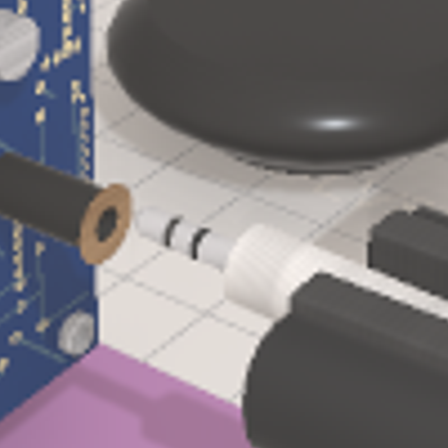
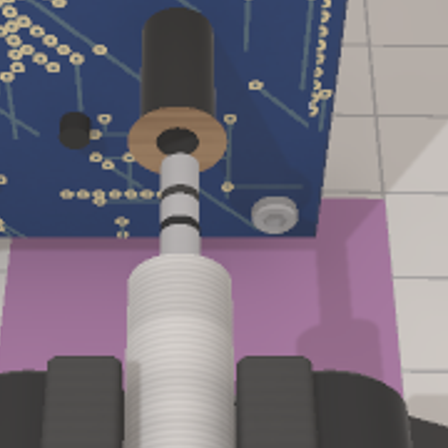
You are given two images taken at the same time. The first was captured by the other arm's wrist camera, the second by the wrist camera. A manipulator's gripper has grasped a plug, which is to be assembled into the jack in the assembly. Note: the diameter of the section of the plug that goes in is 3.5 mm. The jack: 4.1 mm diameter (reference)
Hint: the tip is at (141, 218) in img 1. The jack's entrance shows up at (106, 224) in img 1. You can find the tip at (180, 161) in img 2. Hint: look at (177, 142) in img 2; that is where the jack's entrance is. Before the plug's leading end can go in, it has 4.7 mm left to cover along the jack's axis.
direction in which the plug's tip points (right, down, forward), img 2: [0.00, -0.83, 0.56]
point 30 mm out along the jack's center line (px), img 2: (176, 408)
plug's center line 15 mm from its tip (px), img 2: (179, 294)
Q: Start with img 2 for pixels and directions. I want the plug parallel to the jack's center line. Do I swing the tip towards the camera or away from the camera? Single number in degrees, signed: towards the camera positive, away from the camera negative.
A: -1
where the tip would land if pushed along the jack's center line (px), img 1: (107, 205)
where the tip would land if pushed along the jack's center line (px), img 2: (180, 124)
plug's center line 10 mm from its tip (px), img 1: (216, 250)
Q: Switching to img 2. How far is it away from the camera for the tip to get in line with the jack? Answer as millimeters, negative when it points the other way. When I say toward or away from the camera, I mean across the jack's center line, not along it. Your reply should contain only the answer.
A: +2
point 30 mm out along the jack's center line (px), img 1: (335, 317)
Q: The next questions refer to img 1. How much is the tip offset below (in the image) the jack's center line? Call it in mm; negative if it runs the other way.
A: -2
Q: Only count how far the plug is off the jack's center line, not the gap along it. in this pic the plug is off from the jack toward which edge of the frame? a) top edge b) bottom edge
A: a
